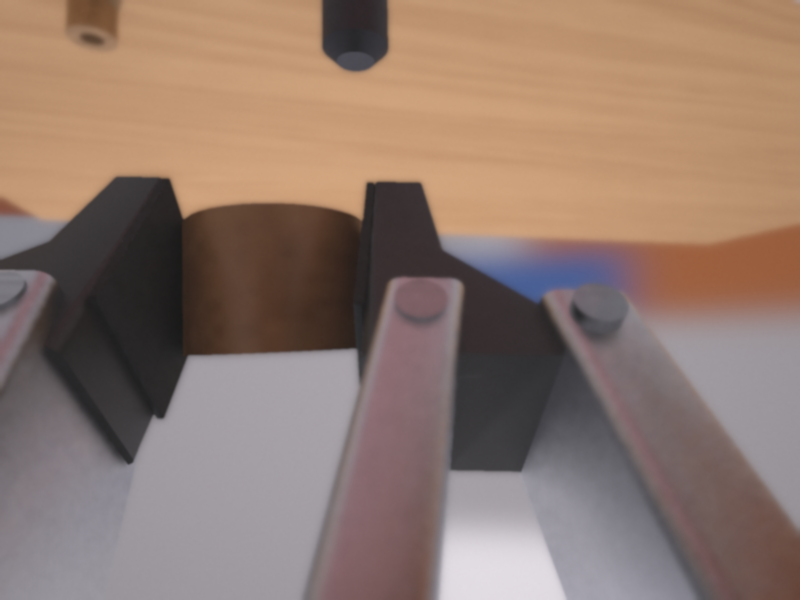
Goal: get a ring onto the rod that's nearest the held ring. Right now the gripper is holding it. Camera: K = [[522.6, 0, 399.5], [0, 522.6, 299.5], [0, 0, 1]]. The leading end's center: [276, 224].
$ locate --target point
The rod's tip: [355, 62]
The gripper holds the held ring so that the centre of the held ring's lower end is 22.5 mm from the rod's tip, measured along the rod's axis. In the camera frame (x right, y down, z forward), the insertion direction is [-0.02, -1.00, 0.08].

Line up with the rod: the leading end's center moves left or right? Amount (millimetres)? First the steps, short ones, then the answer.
Leading end at [276, 224], rod at [355, 62]
Gap along the axis ≈ 22.5 mm
Pushed straight on, it lands at [276, 62]
Its miss has a component of 78.8 px left
Scale that way ≈ 7.42 px/mm
Offset = 78.8 / 7.42 = 10.6 mm
So: 10.6 mm right
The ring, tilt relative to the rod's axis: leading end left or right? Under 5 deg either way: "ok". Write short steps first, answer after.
Leading end at [276, 224]
10 mm back along its center line: [278, 299]
If it were straight, that would be at [276, 299]
The difference has a component of 1.7 px right
At about 7.78 px/mm, that's 1.7 / 7.78 = 0.2 mm
Its rear end leans asin(0.2 / 10) = 1° that way, so its leading end points left
So: ok
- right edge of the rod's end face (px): [374, 63]
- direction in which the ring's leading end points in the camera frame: [-0.04, -1.00, 0.07]
